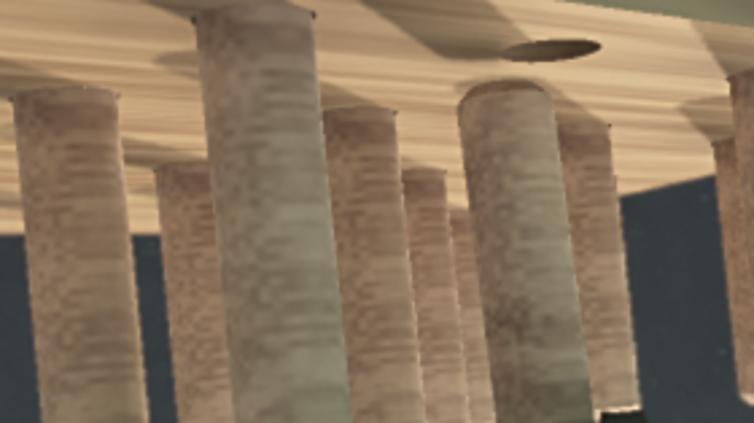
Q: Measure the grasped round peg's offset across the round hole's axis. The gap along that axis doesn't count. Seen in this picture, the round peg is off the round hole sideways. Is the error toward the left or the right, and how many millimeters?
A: Toward the left, 4.0 mm
